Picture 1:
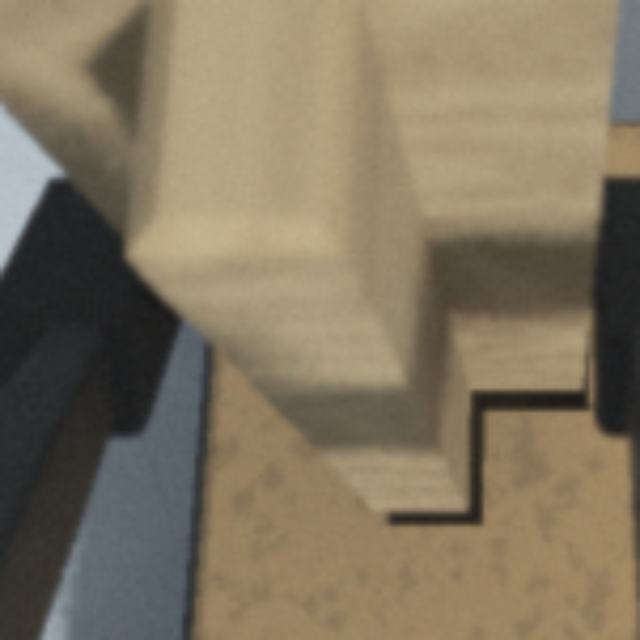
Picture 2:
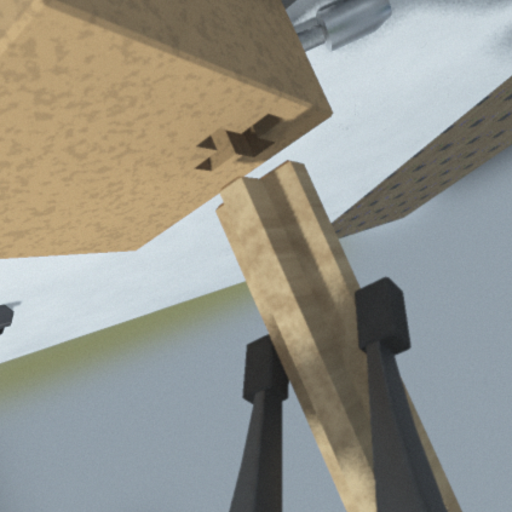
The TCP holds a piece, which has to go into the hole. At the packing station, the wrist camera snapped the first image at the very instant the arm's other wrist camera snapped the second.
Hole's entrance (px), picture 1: (439, 362)
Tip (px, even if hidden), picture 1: (426, 344)
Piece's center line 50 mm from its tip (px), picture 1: (370, 188)
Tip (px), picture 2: (257, 184)
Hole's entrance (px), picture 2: (238, 144)
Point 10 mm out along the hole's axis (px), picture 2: (255, 182)
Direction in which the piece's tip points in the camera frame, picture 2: [-0.41, -0.91, 0.08]
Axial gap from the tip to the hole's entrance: 10.6 mm
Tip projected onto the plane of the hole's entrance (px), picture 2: (238, 143)
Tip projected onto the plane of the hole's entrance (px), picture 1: (435, 365)

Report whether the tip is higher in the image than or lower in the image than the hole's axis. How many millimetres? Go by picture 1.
Lower, 0.2 mm

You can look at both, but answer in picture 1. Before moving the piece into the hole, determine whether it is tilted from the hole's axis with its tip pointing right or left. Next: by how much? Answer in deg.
0°

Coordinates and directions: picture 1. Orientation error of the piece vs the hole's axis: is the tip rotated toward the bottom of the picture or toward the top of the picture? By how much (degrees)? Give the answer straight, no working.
0°

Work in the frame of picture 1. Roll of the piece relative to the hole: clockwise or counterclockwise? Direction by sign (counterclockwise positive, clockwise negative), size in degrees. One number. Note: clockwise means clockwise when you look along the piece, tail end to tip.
0
